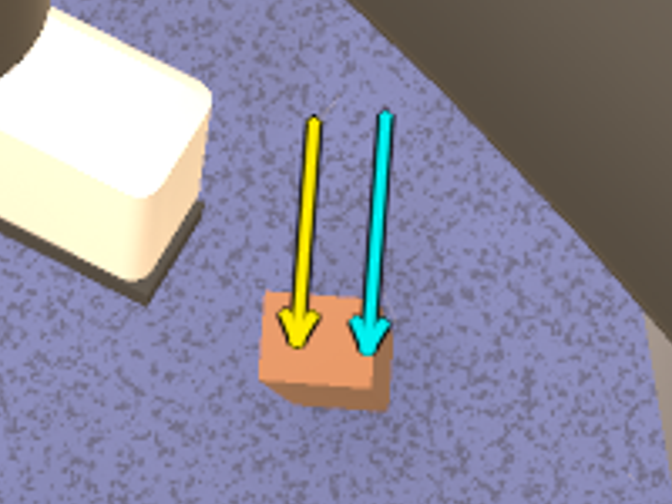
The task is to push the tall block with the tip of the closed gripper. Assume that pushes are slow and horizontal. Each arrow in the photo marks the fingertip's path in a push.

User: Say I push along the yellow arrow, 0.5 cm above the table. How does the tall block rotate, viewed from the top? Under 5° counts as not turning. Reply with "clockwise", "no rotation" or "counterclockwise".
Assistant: counterclockwise
